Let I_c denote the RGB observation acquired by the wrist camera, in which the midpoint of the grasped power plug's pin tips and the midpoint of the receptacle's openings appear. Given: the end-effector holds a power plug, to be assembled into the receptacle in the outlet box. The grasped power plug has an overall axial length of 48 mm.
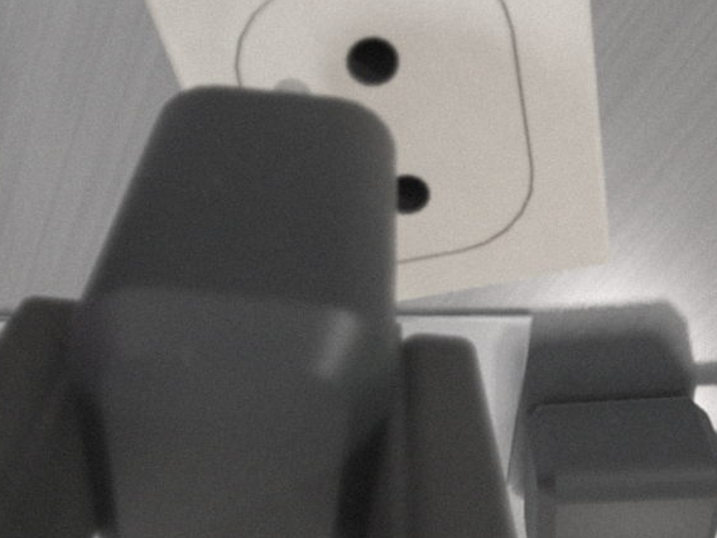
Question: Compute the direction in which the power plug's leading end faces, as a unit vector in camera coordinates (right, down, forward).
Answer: [0.05, -0.64, 0.76]

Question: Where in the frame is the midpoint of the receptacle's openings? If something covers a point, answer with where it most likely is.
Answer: [390, 132]

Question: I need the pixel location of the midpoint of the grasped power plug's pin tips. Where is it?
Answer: [288, 168]

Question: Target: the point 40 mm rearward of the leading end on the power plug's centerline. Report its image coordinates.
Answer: [240, 436]

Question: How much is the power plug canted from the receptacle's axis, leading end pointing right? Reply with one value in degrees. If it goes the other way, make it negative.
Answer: 1

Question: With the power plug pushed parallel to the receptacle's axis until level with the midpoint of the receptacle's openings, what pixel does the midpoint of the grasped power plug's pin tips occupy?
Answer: [293, 130]

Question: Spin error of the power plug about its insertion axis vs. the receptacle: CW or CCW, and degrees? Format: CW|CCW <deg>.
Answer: CW 19

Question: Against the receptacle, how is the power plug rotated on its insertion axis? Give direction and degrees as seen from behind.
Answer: Clockwise 19°

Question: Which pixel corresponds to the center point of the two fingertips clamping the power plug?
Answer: [247, 396]

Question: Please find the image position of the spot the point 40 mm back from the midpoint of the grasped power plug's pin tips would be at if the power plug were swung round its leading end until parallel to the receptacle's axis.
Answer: [250, 434]

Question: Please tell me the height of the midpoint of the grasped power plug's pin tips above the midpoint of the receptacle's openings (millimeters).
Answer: 8.8 mm
